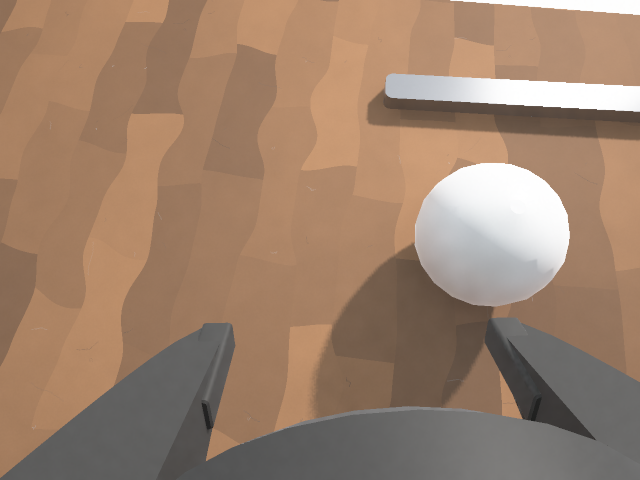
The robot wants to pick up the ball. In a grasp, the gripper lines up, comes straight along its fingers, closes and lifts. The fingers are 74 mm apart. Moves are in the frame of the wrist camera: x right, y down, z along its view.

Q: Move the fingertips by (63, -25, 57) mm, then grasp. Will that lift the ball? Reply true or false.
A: true
